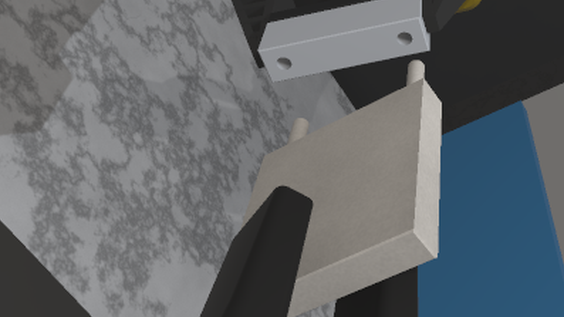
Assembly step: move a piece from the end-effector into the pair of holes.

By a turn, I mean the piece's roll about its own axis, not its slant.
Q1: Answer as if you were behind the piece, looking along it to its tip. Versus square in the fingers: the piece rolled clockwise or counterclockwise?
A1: Clockwise
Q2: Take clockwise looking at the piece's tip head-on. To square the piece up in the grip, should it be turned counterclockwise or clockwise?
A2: Clockwise
